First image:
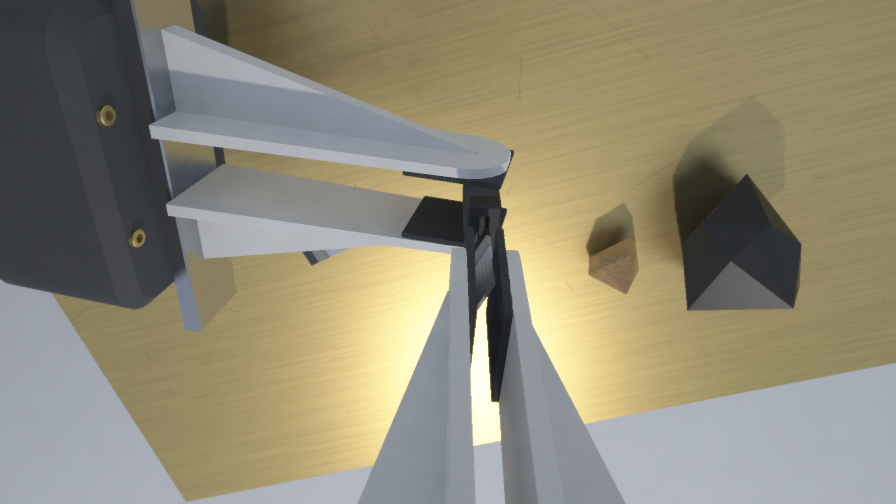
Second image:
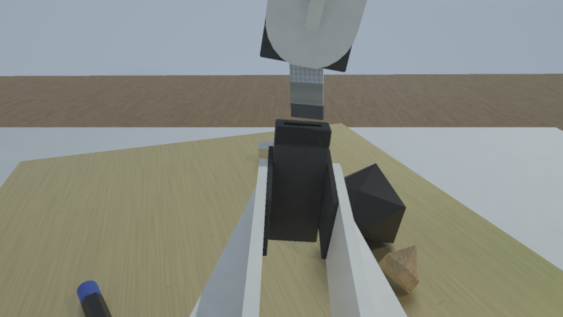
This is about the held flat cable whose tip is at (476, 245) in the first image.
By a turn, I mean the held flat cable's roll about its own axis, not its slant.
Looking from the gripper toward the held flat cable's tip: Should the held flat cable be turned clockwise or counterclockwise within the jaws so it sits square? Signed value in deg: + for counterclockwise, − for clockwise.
+27
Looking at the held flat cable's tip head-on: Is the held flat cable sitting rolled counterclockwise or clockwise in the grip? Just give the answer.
Counterclockwise
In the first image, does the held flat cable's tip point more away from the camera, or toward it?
Away
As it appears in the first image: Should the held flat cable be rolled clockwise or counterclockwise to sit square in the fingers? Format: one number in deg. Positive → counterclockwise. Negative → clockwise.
+27
